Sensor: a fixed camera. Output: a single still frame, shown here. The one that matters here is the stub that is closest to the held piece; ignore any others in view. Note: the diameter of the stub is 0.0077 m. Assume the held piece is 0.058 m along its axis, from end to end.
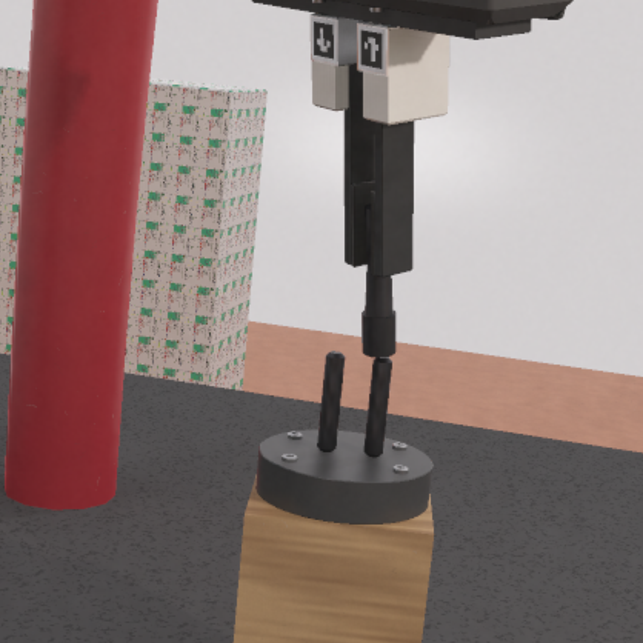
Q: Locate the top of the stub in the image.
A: x=383, y=357
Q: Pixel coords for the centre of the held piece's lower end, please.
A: x=378, y=352
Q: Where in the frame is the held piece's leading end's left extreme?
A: x=361, y=351
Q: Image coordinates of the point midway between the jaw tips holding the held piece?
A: x=378, y=267
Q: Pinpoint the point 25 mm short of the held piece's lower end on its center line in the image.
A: x=379, y=290
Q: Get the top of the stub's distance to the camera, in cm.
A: 54.0 cm
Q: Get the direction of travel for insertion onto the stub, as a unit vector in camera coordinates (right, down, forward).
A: [-0.09, 0.97, 0.21]
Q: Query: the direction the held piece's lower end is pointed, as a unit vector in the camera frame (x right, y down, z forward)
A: [0.02, 0.93, 0.36]
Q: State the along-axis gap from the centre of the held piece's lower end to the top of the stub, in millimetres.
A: 2.0 mm
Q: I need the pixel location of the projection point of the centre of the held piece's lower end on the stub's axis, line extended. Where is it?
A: x=383, y=352
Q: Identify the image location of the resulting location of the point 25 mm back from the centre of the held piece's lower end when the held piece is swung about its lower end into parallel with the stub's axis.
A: x=385, y=288
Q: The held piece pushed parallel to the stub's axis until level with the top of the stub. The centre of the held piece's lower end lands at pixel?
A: x=378, y=357
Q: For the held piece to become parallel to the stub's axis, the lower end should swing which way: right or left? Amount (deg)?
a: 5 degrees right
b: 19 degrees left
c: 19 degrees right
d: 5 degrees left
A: d
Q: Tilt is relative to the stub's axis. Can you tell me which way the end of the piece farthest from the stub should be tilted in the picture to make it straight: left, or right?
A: Right
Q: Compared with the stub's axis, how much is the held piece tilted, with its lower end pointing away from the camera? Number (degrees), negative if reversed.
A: 9
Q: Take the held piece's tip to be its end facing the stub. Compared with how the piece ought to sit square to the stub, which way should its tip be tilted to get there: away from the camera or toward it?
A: Toward it
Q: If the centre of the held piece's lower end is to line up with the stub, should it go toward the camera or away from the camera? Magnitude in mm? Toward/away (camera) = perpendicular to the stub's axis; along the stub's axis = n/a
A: Can't tell exactly from this view: probably between 6.0 mm toward and 6.0 mm away. A closer look or another angle would help.
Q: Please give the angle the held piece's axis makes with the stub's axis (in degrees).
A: 11 degrees
